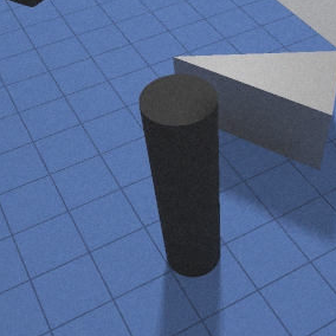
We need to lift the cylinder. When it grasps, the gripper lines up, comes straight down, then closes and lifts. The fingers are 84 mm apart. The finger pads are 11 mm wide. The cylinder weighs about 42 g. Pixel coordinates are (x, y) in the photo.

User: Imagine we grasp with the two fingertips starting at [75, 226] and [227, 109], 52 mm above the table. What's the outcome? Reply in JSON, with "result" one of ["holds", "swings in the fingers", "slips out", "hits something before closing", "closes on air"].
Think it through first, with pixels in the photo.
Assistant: Way in: clear.
The fingers overlap it by 40 mm from their tips.
They meet a corner or a slope.
That's too steep for friction to hold.
Answer: {"result": "slips out"}
